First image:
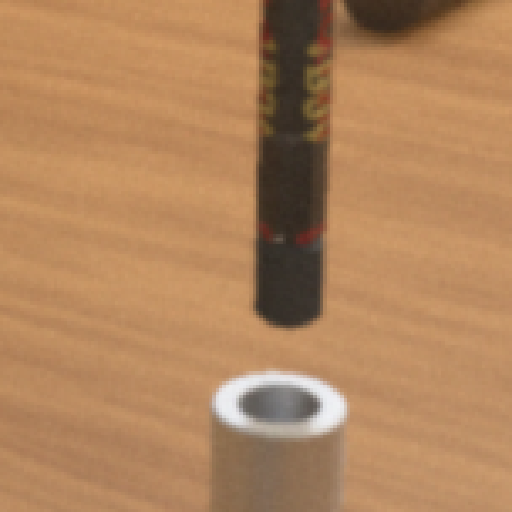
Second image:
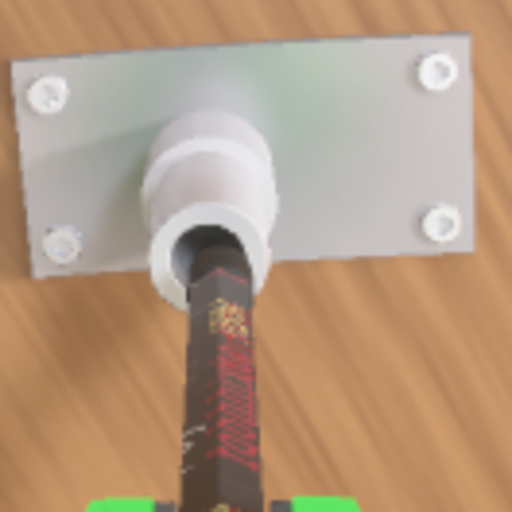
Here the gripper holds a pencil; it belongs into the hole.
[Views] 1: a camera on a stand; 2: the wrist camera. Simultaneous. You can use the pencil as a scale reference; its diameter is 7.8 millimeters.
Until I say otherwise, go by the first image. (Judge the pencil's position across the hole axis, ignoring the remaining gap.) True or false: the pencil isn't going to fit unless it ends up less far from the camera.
True
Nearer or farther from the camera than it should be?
farther
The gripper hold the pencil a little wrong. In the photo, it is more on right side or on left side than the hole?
Right side
